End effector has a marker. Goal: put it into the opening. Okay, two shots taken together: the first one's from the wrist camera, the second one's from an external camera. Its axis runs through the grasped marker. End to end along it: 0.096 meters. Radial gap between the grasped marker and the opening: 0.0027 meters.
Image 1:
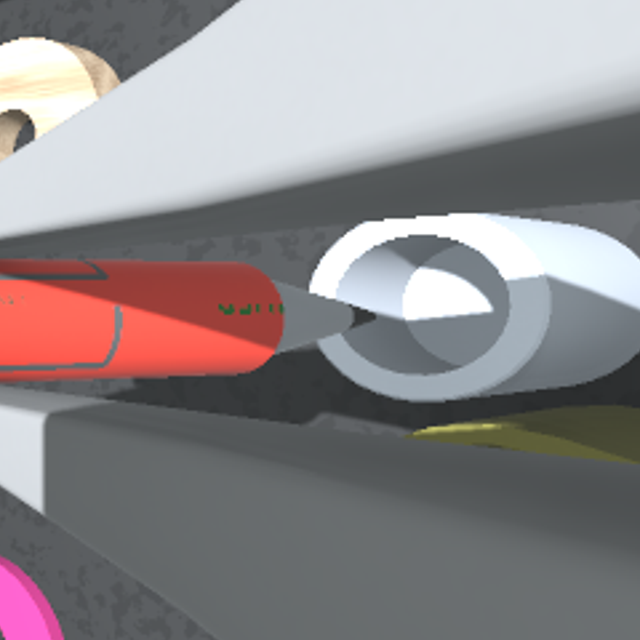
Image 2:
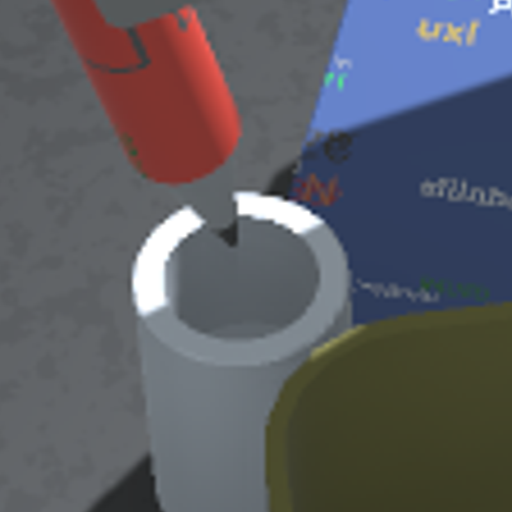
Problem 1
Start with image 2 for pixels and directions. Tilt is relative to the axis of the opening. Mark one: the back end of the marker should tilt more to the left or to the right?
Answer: right

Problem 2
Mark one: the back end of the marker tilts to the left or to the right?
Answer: left

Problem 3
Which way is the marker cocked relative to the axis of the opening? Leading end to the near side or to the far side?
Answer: far side

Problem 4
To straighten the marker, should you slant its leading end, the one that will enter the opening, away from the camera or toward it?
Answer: toward

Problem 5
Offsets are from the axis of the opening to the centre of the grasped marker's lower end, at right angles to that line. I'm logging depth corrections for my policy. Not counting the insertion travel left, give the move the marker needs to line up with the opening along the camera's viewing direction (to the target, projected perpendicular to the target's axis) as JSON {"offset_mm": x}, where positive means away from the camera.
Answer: {"offset_mm": 1.9}

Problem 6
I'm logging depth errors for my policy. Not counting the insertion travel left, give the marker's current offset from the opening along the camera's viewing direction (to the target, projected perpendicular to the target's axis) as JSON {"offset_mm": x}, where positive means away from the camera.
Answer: {"offset_mm": -1.9}
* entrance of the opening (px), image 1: [415, 304]
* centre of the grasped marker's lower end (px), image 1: [370, 316]
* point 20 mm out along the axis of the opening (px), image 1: [342, 304]
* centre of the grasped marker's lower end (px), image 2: [232, 241]
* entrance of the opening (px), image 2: [240, 277]
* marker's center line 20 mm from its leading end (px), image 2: [191, 152]
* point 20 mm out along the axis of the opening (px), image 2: [232, 175]
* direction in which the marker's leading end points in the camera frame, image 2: [0.21, 0.44, 0.87]
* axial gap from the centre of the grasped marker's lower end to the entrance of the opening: 9.6 mm
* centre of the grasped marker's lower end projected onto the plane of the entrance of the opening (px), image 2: [236, 290]
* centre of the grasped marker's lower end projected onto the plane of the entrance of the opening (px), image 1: [404, 316]
